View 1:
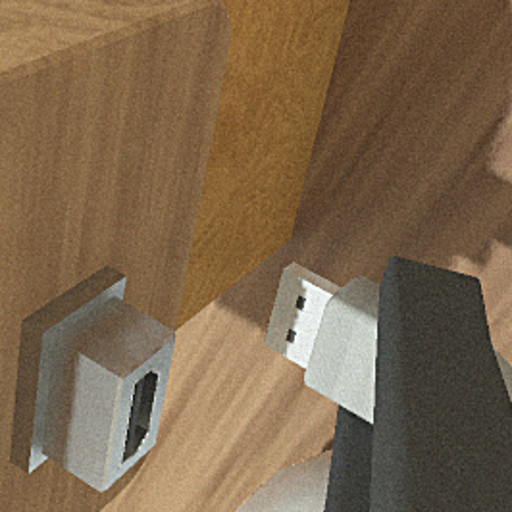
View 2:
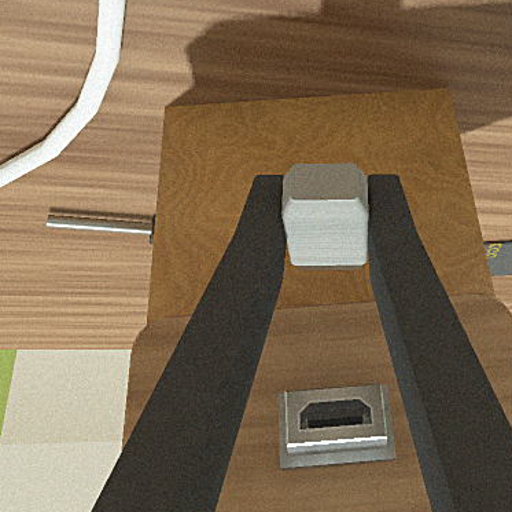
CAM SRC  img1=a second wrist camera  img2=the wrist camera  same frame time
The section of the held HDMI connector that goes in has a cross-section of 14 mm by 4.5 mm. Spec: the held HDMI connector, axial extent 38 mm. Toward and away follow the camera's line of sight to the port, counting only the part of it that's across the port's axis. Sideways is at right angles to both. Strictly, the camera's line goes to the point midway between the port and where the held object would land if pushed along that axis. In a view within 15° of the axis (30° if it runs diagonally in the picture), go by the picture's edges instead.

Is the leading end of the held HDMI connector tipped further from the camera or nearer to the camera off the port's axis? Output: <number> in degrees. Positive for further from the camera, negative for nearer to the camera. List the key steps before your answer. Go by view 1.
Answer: Leading end at (280, 300)
10 mm back along its center line: (335, 331)
If it were straight, that would be at (336, 331)
The difference has a component of 0.5 px nearer to the camera
At about 1.77 px/mm, that's 0.5 / 1.77 = 0.3 mm
Its rear end leans asin(0.3 / 10) = 2° that way, so its leading end points further from the camera
Answer: 2
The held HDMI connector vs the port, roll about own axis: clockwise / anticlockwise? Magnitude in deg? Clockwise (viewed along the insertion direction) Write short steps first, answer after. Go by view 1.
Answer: Across its leading end, its midline runs from (270, 336) to (290, 262)
Matched to the port, that would run from (272, 335) to (288, 263)
So it's rolled about 4° clockwise
Answer: clockwise, 4°
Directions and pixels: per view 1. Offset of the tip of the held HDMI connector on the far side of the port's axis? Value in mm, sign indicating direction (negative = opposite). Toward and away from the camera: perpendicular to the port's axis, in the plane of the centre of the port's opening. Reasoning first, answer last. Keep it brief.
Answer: View 1: leading end at (280, 300), port at (140, 414)
View 2: leading end at (329, 260), port at (335, 413)
Let g be the gap along the axis, d the offset away from view 1's camera, and s the offset downward in view 1
s ≈ -22.2 mm
In view 1 it looks 8.0 mm out along the axis: 0.93 g + 0.36 d + 0.03 s = 8.0
In view 2 it looks -0.3 mm across the axis (right is positive): 0.68 d + 0.73 s = -0.3
Solving: g = 0.3 mm, d = 23.4 mm
Answer: 23.4
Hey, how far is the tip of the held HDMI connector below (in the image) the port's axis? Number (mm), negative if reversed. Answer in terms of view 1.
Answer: -22.2
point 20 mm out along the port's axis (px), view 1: (274, 497)
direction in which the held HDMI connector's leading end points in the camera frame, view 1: [-0.86, -0.42, 0.29]
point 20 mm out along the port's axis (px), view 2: (334, 386)
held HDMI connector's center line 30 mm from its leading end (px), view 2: (325, 200)
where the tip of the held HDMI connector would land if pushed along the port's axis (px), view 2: (329, 261)
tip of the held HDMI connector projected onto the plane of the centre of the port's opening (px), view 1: (278, 299)
